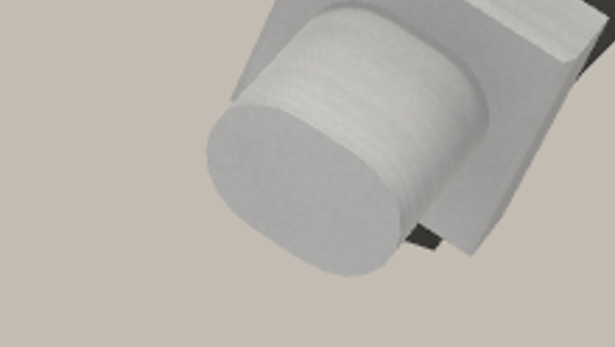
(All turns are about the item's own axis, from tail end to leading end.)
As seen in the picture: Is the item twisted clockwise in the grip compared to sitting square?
Yes
